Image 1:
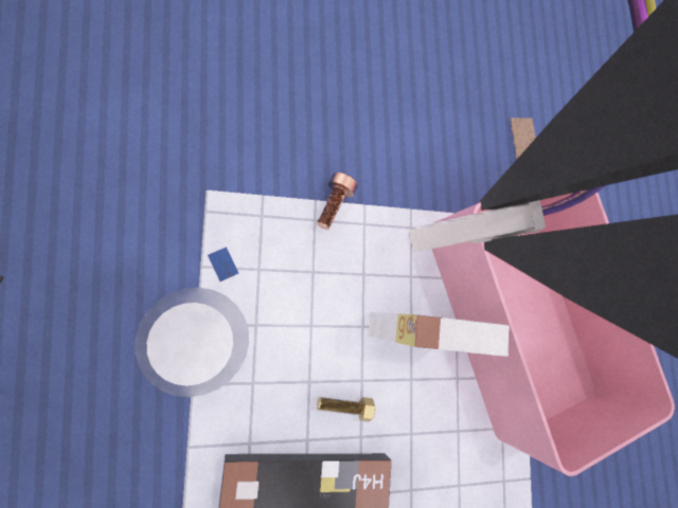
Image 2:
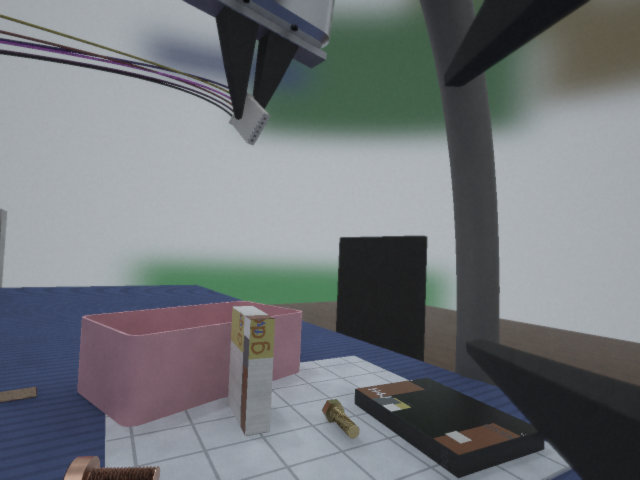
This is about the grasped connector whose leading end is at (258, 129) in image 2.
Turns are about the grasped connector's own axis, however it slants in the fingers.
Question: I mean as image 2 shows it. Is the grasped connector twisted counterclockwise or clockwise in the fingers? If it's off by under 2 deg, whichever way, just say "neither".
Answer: Clockwise
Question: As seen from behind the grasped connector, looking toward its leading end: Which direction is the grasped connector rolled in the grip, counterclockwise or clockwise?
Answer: Counterclockwise
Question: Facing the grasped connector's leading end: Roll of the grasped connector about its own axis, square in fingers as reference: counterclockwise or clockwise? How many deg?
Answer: Clockwise, 7 deg
